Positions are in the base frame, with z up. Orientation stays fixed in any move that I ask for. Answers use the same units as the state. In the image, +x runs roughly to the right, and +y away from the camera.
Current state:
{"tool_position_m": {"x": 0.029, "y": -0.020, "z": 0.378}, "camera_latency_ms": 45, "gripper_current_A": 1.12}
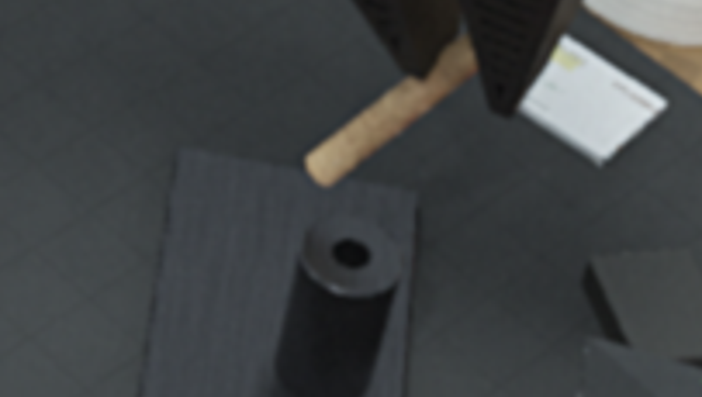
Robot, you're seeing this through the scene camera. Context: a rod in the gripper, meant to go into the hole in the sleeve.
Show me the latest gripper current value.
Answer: 1.12 A
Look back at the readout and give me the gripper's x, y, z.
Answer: {"x": 0.029, "y": -0.020, "z": 0.378}
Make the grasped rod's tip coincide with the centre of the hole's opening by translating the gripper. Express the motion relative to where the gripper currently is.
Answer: {"x": 0.008, "y": -0.010, "z": -0.010}
